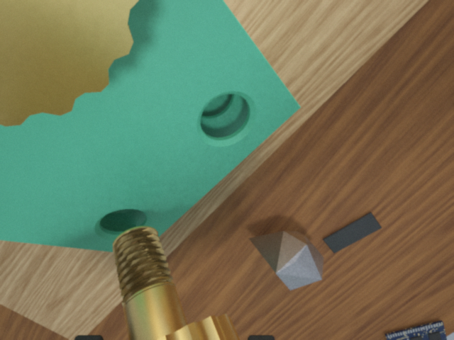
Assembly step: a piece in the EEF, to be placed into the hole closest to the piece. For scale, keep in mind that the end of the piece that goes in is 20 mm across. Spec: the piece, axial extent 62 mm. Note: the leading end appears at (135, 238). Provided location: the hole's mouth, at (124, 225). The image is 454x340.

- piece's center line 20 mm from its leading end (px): (146, 280)
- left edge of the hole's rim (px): (99, 229)
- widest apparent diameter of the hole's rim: 48 px
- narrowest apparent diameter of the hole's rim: 25 px
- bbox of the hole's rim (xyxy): [99, 211, 147, 238]
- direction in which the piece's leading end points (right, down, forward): [-0.45, -0.64, 0.62]
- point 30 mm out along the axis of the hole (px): (129, 286)
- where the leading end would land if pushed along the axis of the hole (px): (133, 218)
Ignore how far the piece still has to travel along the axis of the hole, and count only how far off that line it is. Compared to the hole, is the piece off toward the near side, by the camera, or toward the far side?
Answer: Toward the near side, 5 mm.
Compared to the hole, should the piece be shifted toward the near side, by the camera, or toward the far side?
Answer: Toward the far side, 5 mm.
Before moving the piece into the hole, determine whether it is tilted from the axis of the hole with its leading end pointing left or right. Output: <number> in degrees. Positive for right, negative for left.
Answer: -6
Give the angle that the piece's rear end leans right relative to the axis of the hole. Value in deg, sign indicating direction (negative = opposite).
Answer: +6
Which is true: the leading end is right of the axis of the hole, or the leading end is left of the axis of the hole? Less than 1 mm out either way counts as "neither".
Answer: right
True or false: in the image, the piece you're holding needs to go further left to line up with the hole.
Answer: True
